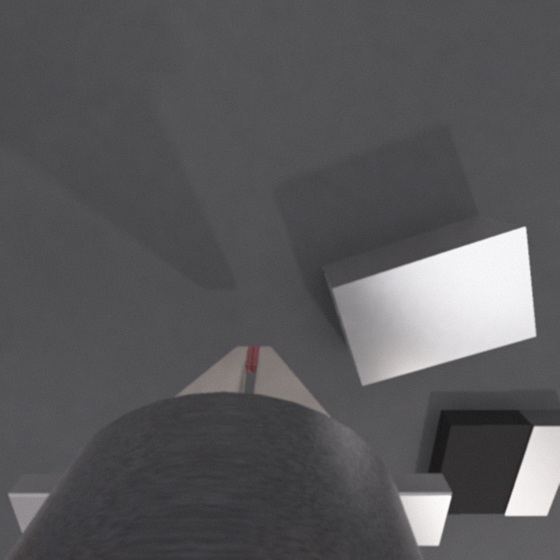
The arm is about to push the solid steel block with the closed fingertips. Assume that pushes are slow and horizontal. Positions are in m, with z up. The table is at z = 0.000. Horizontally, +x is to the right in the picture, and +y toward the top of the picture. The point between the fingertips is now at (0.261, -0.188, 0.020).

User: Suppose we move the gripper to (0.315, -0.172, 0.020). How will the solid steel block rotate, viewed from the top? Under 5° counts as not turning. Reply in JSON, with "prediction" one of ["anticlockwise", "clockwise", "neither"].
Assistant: {"prediction": "neither"}

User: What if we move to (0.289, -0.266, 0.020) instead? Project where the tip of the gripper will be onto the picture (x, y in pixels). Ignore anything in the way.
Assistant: (310, 473)

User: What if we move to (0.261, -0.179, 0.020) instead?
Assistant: (253, 333)
